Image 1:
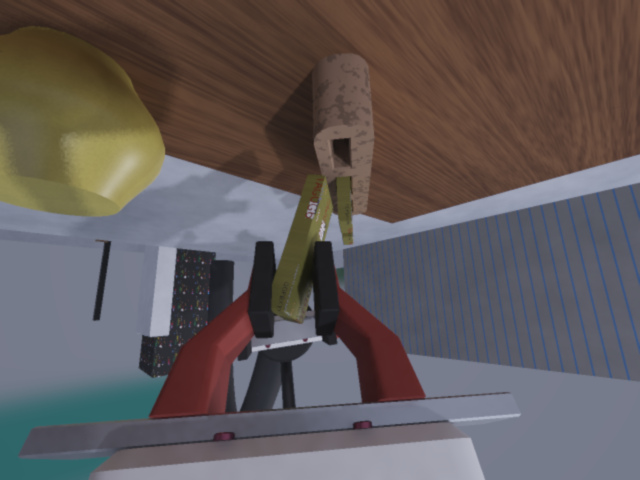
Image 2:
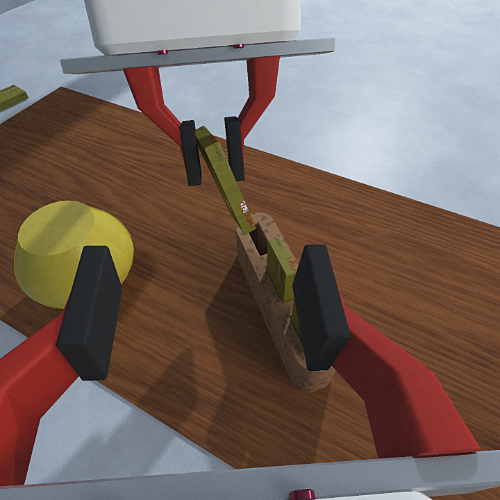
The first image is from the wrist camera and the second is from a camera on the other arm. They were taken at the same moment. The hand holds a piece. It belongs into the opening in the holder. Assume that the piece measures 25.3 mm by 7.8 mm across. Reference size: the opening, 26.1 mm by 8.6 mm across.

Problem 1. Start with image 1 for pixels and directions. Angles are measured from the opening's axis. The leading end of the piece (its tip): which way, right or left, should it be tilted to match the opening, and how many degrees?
Left, 15°

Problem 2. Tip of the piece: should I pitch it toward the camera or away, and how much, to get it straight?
Toward, 12°

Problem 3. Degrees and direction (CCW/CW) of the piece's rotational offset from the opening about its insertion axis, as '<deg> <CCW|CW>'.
4 CCW

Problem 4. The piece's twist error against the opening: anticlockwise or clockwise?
The twist error is anticlockwise.

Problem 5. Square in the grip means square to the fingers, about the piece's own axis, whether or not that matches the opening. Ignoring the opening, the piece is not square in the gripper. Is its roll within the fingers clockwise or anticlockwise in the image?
Anticlockwise

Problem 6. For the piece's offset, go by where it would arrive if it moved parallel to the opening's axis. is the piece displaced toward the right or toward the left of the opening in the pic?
toward the left

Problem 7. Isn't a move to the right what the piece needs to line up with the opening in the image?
Yes
